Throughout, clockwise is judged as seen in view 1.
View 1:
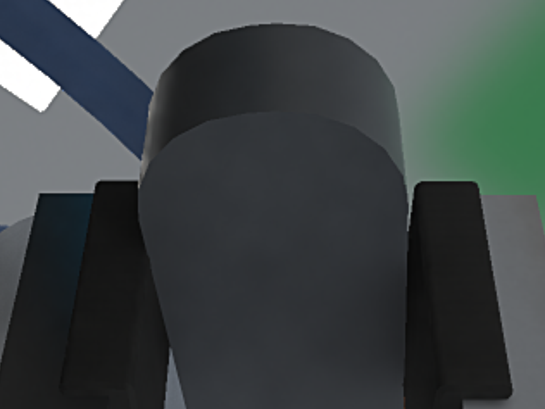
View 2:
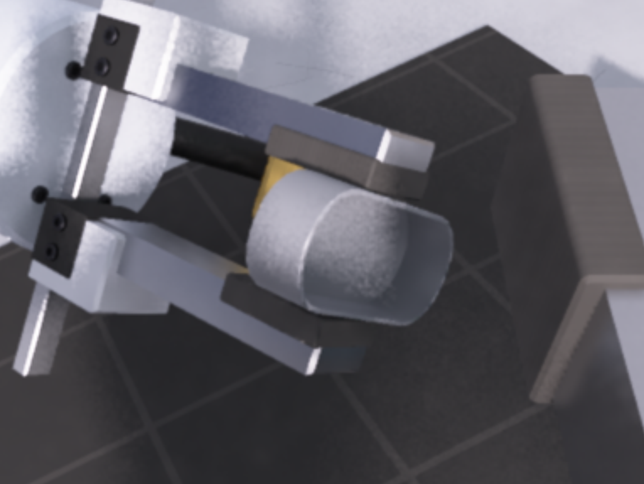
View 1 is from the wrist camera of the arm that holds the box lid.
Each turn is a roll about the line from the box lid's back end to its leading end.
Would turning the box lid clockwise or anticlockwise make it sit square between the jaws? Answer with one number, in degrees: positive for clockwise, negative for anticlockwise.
5
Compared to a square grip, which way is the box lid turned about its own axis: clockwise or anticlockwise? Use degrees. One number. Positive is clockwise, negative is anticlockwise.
-5
